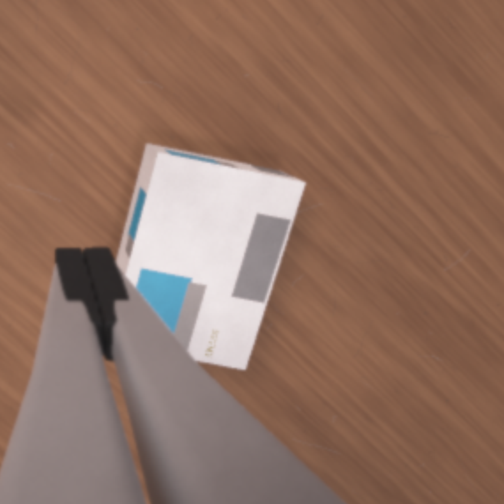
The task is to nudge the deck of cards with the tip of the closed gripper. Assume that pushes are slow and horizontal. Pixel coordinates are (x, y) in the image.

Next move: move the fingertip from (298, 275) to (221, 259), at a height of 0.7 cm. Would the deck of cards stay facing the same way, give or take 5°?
Yes.
